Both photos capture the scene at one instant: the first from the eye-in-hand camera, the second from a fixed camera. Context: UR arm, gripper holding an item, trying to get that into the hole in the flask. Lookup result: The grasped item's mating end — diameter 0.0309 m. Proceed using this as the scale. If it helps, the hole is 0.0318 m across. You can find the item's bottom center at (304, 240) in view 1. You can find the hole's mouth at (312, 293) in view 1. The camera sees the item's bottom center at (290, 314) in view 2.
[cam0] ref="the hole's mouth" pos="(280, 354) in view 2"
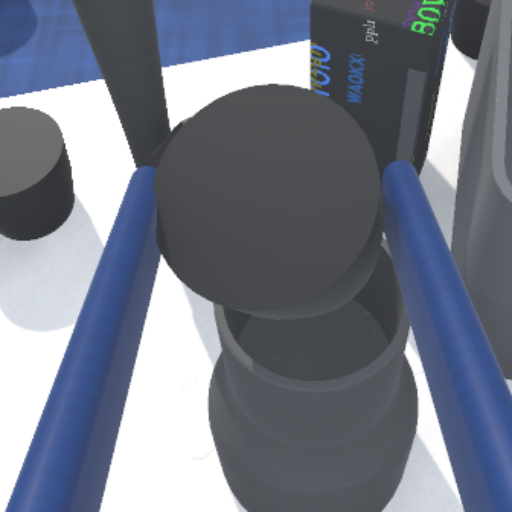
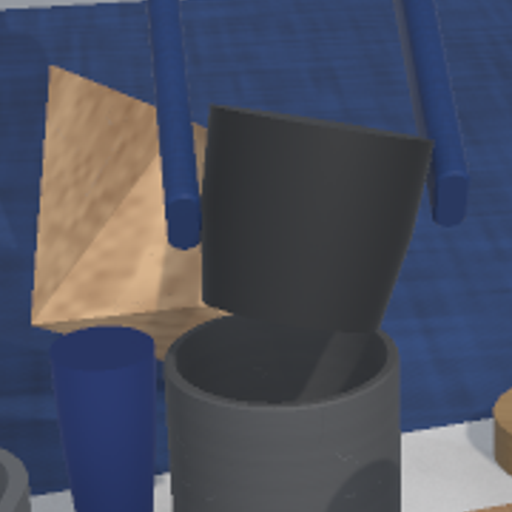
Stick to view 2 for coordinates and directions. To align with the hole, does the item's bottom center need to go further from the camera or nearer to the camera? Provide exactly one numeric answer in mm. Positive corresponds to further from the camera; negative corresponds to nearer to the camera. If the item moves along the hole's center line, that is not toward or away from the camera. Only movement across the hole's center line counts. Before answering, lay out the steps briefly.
View 2: bottom at (290, 314), hole at (280, 354)
View 1: bottom at (304, 240), hole at (312, 293)
Let g be the gap along the axis, d the offset away from view 2's camera, and s the offset to the right in view 2
s ≈ 1.6 mm
In view 2 it looks 5.8 mm out along the axis: 0.9 g + 0.43 d = 5.8
In view 1 it looks 8.9 mm out along the axis: 0.46 g - 0.89 d + 0.02 s = 8.9
Solving: g = 9.0 mm, d = -5.3 mm
So: 5.3
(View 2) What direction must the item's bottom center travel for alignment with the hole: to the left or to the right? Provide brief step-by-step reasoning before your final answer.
Bottom at (290, 314), hole at (280, 354)
Gap along the axis ≈ 9.0 mm
Pushed straight in, it lands at (292, 370)
Its miss has a component of 10.9 px to the right
Scale that way ≈ 6.77 px/mm
Offset = 10.9 / 6.77 = 1.6 mm
So: left
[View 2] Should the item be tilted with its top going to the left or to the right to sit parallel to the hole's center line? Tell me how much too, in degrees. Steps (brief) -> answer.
Bottom at (290, 314)
20 mm back along its center line: (312, 178)
If it were straight, that would be at (286, 185)
The difference has a component of 27.4 px to the right
At about 7.02 px/mm, that's 27.4 / 7.02 = 3.9 mm
Its top leans asin(3.9 / 20) = 11° that way, so its bottom points to the left
So: 11° left
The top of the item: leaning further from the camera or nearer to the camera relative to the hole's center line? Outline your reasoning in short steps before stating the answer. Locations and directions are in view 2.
If it were straight, the item would be seen about 65° from end-on
It's seen about 83° from end-on
Its top leans 83 - 65 = 18° further from the camera, so its bottom points nearer to the camera
So: further
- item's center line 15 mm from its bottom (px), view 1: (283, 216)
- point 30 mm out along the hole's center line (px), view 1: (312, 195)
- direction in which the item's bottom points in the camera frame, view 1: [0.24, 0.35, 0.90]
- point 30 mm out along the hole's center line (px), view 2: (273, 166)
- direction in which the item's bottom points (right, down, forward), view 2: [-0.16, 0.98, 0.12]
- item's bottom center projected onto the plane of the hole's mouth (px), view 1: (304, 266)
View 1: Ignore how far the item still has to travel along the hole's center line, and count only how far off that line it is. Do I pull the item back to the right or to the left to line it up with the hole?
right
